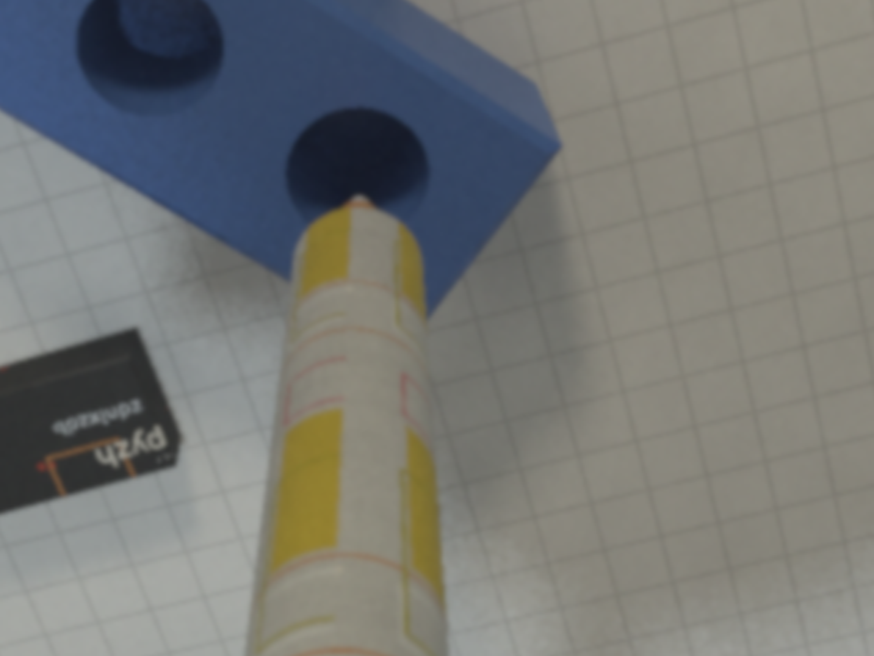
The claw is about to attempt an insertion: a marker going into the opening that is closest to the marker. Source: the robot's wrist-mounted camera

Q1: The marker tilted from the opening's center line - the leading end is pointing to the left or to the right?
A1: Right

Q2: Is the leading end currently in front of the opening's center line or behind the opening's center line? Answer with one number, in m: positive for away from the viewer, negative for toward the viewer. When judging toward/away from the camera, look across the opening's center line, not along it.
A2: 0.0000
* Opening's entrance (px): (357, 174)
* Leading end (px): (359, 201)
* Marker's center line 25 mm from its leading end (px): (357, 270)
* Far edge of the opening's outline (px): (361, 240)
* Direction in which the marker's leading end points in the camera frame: [0.05, -0.34, 0.94]
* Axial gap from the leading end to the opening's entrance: 0.0111 m
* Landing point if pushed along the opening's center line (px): (358, 174)
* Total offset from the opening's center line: 0.0001 m
